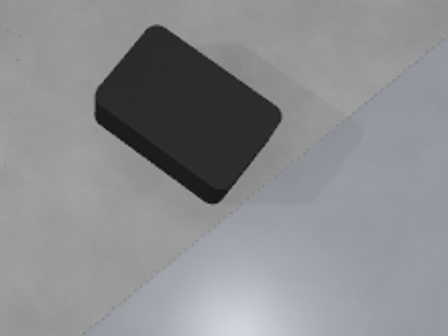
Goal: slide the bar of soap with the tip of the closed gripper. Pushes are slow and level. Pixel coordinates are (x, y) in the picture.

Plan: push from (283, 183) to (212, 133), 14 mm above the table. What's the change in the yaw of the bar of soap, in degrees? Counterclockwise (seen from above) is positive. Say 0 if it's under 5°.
0
